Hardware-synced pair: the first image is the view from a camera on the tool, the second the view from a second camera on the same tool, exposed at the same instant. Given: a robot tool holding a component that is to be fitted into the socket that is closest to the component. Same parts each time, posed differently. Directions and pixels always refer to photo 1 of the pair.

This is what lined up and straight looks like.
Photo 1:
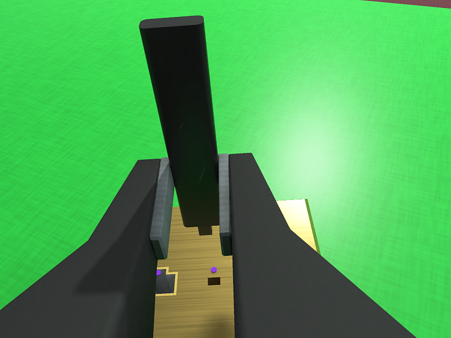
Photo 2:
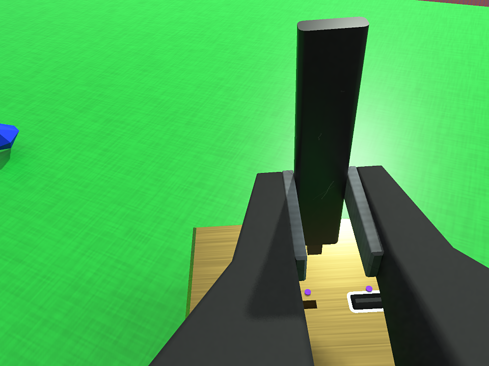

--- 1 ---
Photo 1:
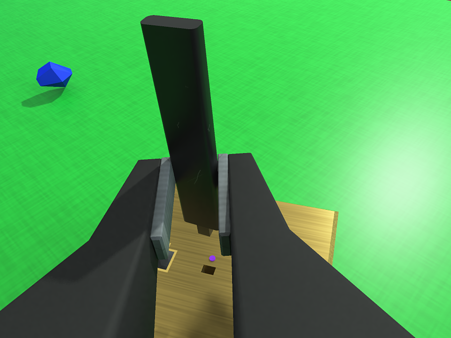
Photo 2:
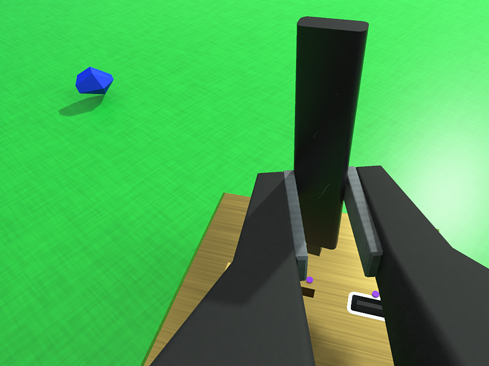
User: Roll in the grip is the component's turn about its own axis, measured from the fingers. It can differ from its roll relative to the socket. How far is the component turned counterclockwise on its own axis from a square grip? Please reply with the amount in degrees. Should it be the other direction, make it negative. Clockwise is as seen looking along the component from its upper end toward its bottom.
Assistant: -23
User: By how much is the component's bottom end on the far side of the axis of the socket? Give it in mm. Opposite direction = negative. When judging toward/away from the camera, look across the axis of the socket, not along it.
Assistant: 0
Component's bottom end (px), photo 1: (205, 232)

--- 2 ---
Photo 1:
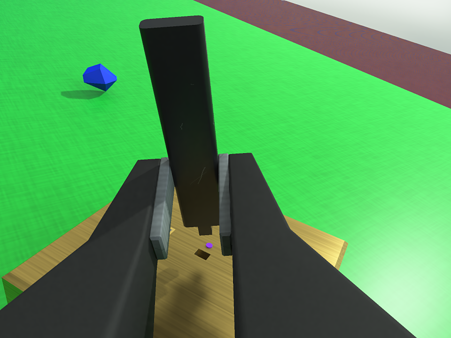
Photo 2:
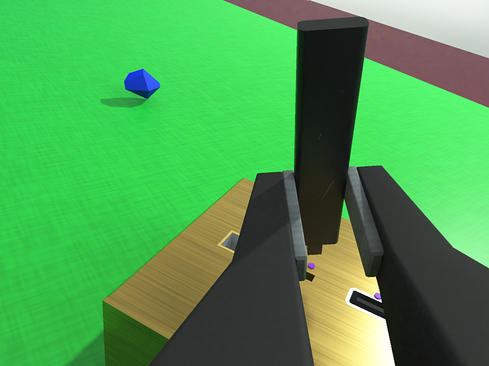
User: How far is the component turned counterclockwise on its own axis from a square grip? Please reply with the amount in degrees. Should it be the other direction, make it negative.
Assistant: 0
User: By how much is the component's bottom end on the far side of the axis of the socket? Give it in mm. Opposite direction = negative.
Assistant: 0
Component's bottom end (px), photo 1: (205, 232)
